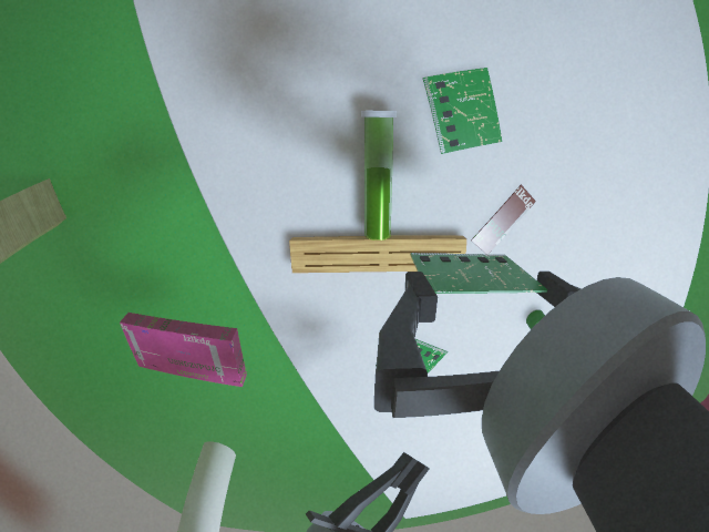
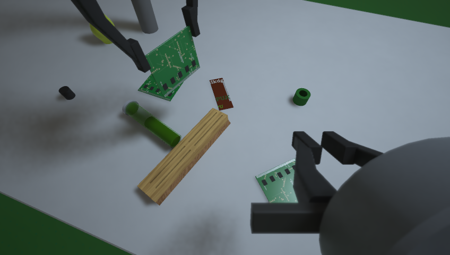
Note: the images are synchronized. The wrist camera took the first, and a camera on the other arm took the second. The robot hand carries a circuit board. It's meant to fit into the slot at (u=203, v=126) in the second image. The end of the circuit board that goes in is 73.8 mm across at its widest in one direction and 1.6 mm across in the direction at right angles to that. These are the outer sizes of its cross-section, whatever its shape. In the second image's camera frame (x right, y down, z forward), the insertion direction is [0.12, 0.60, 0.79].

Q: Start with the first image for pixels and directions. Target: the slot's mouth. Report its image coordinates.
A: (425, 252)

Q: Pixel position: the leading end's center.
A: (459, 254)

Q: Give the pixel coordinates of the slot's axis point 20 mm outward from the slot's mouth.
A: (430, 258)

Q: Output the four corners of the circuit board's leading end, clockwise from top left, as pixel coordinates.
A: (412, 252), (503, 254), (502, 256), (412, 254)

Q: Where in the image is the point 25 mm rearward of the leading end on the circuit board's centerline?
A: (470, 266)

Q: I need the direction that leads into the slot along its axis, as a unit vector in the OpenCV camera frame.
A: [0.01, -0.32, 0.95]

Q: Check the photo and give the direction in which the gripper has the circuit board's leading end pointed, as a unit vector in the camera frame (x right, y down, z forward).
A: [0.03, -0.35, 0.94]

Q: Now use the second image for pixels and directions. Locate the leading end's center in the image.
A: (182, 81)

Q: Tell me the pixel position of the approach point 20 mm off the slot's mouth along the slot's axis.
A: (200, 119)

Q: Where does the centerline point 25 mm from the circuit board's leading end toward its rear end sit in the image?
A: (177, 67)

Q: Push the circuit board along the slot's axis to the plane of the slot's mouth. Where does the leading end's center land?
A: (196, 118)

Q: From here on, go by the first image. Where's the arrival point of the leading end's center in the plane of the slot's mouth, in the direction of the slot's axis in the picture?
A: (433, 230)

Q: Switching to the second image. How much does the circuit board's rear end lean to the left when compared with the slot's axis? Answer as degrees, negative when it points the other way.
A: 0

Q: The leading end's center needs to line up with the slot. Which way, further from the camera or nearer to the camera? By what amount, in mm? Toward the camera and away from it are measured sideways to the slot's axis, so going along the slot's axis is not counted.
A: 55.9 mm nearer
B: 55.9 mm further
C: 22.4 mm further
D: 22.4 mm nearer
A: D

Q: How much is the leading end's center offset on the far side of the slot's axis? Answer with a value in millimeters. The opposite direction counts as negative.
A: 22.4

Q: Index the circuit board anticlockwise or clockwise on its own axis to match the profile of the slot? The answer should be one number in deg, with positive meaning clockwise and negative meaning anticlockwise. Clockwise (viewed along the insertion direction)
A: -1
